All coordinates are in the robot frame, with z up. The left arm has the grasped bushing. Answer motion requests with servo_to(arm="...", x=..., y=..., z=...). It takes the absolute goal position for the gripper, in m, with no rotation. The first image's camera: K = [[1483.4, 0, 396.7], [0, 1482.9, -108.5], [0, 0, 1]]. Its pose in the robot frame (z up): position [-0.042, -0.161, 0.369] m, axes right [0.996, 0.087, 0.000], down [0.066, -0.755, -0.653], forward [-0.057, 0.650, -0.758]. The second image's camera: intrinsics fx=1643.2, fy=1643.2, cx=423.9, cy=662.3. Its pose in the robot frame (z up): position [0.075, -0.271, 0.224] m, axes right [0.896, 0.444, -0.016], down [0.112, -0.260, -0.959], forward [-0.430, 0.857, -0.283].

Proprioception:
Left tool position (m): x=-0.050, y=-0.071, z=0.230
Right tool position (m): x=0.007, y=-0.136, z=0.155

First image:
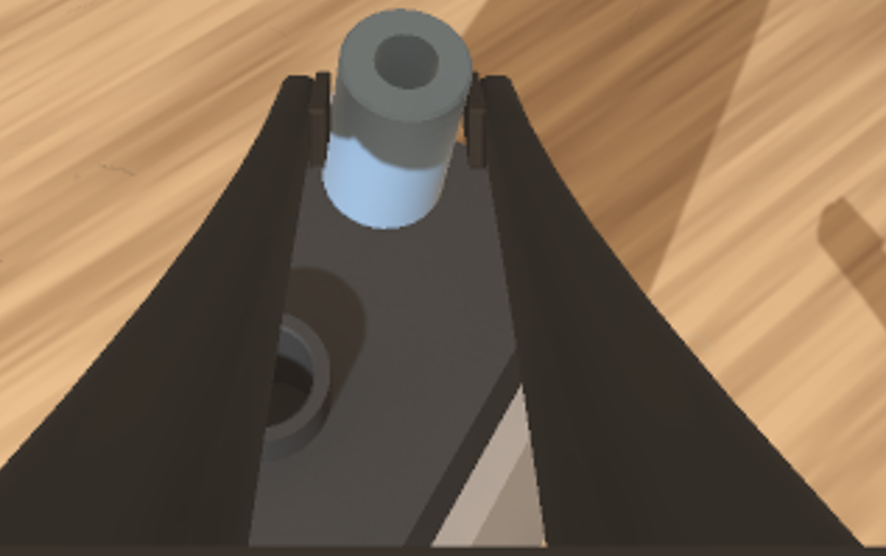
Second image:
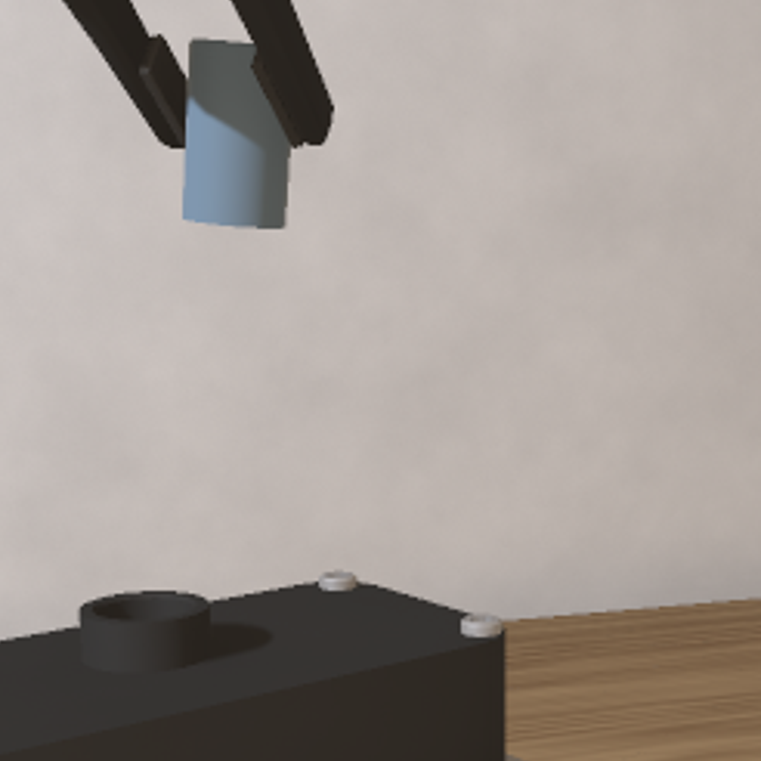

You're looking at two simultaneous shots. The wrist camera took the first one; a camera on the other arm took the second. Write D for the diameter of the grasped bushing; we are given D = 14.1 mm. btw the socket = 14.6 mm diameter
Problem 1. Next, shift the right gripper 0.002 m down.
servo_to(arm="right", x=0.007, y=-0.136, z=0.153)
